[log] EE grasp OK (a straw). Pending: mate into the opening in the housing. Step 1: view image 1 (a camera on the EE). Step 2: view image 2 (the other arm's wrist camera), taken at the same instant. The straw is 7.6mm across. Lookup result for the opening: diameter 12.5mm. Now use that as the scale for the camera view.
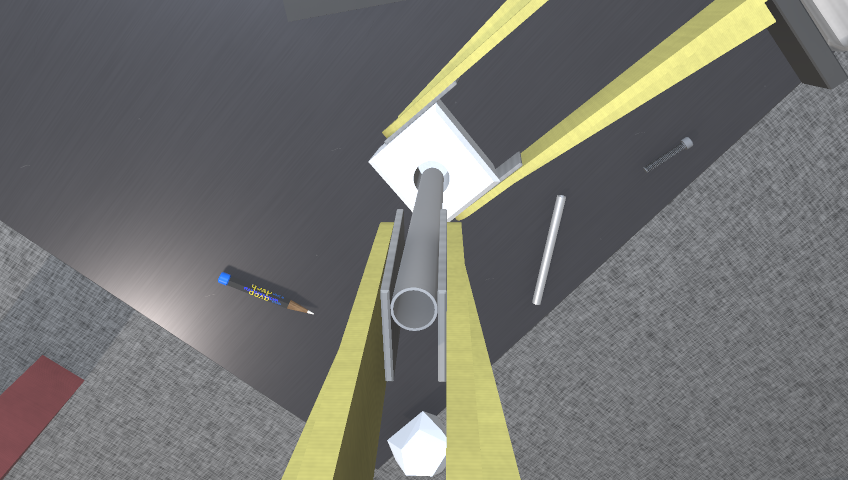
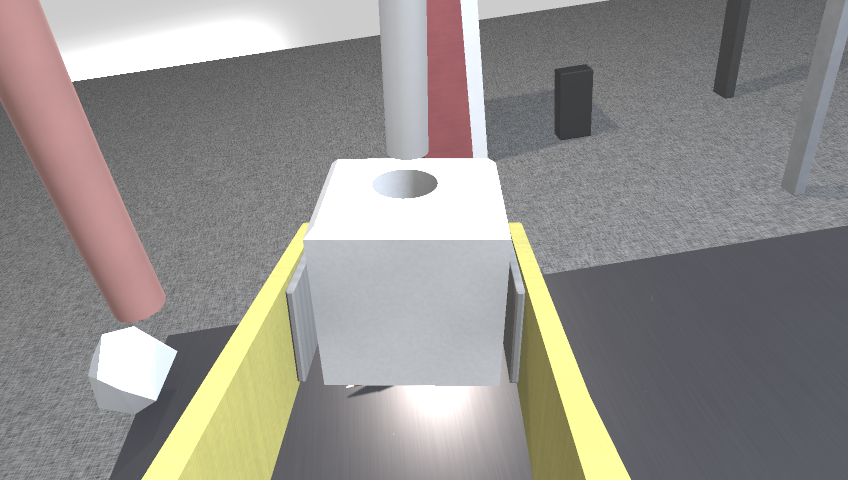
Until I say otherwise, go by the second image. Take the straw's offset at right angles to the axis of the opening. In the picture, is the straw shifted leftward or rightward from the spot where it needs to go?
It's shifted rightward.
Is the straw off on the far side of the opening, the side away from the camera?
No
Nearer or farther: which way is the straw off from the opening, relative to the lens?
Nearer
